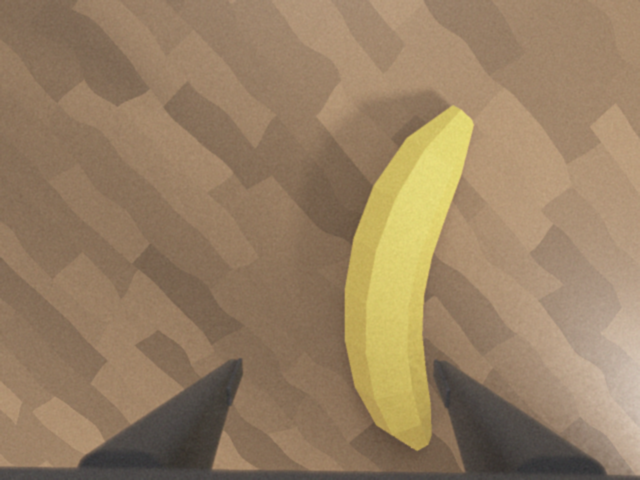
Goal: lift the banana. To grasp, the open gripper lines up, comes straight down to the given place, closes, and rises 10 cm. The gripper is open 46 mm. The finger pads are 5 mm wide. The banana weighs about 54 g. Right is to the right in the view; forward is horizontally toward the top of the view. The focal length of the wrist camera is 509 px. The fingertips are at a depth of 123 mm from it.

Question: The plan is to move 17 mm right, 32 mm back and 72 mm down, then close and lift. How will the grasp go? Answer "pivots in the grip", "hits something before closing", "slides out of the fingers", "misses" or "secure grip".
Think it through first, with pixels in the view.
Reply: Open fingertips: (321, 354) and (439, 355)
Their height above the table: 7 mm
Way in: clear.
The fingers overlap it by 18 mm from their tips.
Width at the pads: 28 mm
Once gripped, the pads press on it about 5° from head-on.
Weight: about 54 g
Center of mass: (397, 293), 28 mm horizontally from the middle of where it's gripped
The pads can hold that.
Answer: secure grip

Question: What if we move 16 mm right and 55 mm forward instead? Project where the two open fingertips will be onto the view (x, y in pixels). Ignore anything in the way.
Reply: (309, 137) and (523, 135)

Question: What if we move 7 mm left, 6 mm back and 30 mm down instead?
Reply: (239, 338) and (391, 338)

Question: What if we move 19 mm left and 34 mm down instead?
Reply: (202, 313) and (351, 314)

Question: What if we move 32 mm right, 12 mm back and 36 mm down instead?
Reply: (364, 348) and (512, 349)

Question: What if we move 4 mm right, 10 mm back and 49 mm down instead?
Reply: (281, 325) and (417, 325)

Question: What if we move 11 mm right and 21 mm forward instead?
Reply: (287, 282) and (487, 282)

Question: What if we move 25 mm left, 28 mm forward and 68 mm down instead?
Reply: (205, 204) and (332, 204)
